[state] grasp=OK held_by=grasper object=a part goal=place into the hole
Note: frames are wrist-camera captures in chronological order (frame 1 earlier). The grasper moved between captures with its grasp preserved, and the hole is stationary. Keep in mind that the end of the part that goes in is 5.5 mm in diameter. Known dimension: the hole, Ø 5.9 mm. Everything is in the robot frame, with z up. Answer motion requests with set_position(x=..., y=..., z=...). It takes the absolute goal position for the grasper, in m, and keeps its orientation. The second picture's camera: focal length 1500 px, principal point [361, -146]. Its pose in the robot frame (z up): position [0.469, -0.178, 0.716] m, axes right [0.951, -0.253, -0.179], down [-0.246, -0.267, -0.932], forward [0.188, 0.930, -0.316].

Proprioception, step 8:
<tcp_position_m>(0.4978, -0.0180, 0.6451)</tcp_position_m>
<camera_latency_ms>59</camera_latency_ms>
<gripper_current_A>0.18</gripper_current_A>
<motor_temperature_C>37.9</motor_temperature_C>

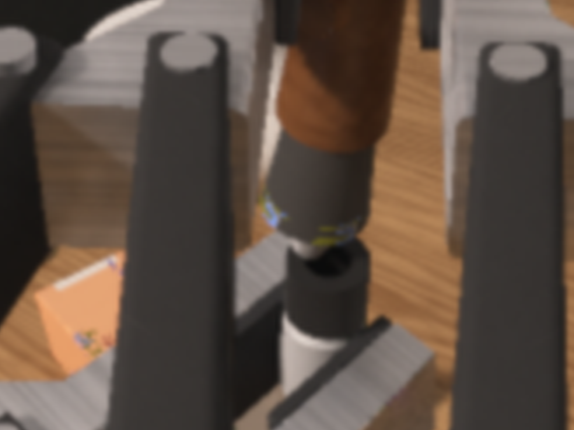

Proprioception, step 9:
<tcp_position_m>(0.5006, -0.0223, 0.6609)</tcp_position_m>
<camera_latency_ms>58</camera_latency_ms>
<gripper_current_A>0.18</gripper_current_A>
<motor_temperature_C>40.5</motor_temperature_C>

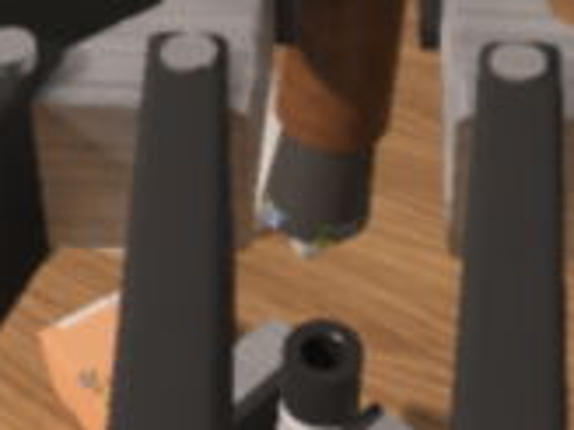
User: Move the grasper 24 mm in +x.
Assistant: set_position(x=0.5246, y=-0.0223, z=0.6609)
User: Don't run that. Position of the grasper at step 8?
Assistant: (0.4978, -0.0180, 0.6451)
